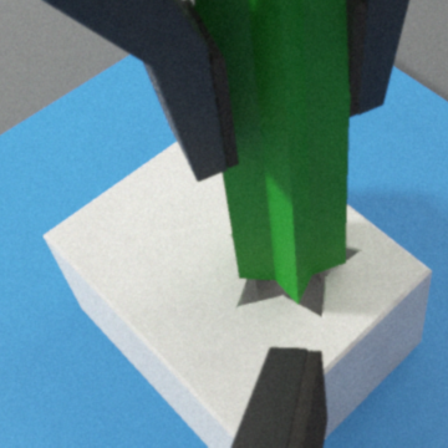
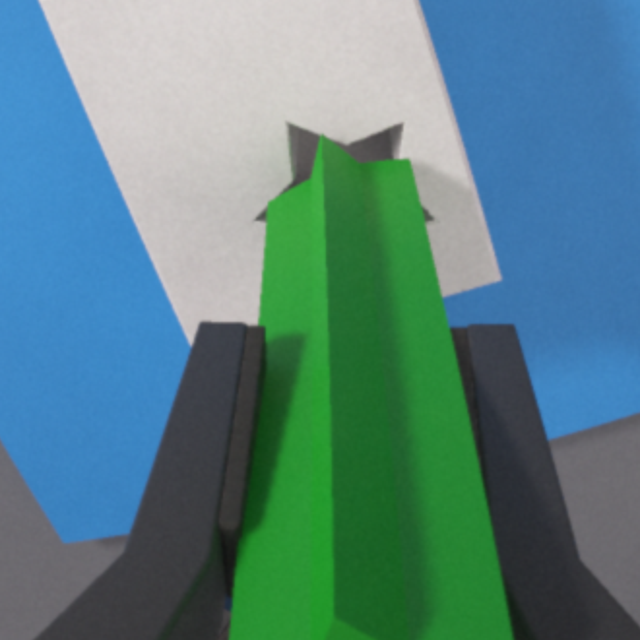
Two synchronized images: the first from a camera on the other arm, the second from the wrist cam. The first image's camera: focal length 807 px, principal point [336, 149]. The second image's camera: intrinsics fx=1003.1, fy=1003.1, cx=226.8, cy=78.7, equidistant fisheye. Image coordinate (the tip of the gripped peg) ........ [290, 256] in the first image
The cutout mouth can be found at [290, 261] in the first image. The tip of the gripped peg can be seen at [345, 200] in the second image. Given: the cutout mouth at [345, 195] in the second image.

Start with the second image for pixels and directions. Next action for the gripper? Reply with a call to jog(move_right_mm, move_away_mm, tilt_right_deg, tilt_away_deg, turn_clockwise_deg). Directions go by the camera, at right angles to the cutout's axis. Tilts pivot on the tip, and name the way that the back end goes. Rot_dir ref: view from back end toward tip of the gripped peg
jog(0.0, 0.0, -1, 1, -18)
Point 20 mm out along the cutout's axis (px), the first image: [283, 188]
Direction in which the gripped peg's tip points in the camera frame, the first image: [0.00, 0.65, 0.76]
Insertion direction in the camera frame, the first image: [0.01, 0.63, 0.77]
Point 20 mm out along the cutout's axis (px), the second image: [347, 283]
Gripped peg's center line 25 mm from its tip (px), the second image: [354, 315]
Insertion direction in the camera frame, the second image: [0.10, -0.33, 0.94]
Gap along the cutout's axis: 1.4 mm
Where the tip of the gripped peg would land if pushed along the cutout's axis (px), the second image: [345, 195]
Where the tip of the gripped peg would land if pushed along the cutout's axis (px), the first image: [291, 261]
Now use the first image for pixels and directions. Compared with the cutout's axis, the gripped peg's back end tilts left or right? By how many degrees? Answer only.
1 degree right
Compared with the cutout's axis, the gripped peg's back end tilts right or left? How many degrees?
1 degree right
